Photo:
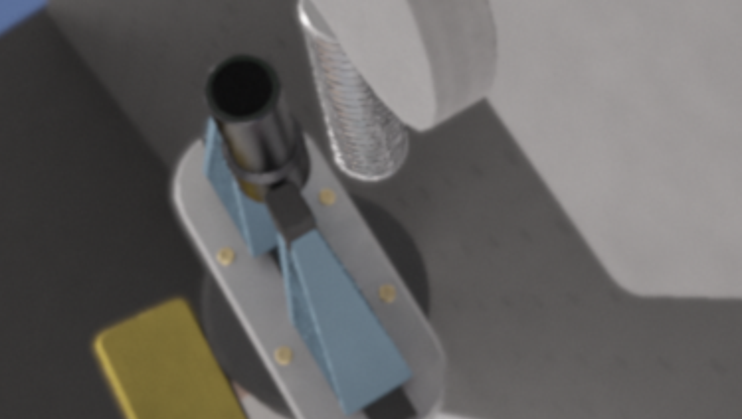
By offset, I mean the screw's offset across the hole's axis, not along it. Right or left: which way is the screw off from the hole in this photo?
It's off to the right.

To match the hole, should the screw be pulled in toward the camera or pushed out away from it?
Pushed out

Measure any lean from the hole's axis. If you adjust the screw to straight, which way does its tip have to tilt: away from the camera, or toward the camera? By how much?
Away from the camera, 6.0 degrees
